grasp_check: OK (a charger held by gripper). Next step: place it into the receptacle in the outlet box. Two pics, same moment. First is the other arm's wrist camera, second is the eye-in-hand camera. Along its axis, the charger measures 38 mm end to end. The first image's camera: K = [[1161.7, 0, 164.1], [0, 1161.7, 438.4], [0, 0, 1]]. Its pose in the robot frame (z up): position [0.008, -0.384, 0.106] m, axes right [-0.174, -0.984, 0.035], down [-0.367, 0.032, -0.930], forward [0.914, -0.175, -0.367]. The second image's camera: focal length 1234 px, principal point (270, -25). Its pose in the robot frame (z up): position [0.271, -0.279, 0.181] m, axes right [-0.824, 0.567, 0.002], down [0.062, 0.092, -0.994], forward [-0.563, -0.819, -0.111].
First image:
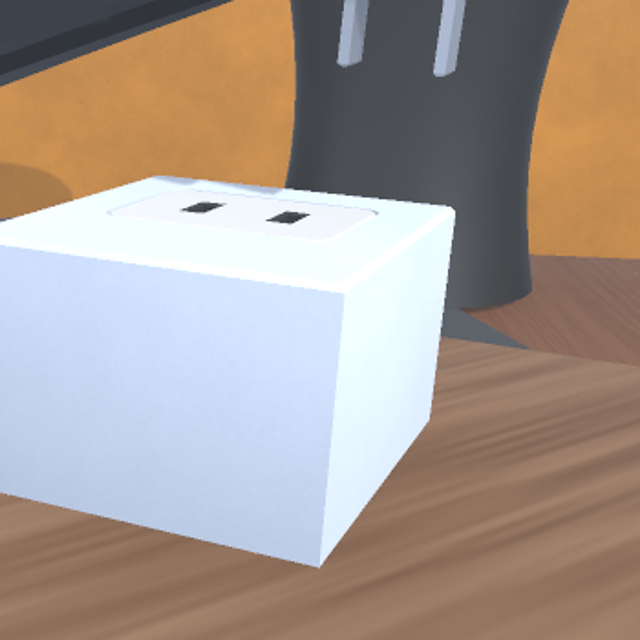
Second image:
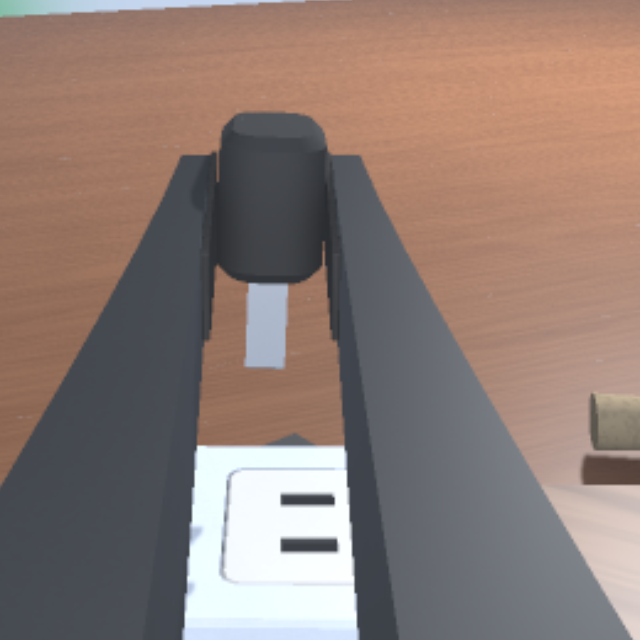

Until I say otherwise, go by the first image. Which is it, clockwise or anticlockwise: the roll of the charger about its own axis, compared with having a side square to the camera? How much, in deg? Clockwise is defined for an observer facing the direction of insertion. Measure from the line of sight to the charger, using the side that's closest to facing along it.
Clockwise, 13.4 deg
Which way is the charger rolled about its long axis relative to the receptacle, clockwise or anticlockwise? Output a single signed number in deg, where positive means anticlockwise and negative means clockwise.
0.4
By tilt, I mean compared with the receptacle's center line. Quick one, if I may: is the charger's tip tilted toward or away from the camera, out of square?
Away
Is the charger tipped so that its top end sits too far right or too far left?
right
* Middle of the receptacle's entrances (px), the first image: (245, 212)
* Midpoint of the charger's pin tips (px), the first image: (395, 69)
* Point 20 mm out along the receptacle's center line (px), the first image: (254, 60)
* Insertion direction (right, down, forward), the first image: [-0.03, 0.93, 0.37]
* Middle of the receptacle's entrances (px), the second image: (308, 521)
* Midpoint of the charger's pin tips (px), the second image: (264, 352)
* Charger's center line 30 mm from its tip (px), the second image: (271, 174)
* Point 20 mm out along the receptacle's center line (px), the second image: (309, 397)
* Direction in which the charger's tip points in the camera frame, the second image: [-0.04, 1.00, 0.07]
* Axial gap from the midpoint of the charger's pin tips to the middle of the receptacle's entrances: 19.6 mm
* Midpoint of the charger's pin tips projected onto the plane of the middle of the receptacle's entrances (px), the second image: (264, 464)
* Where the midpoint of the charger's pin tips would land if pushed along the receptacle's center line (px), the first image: (380, 218)
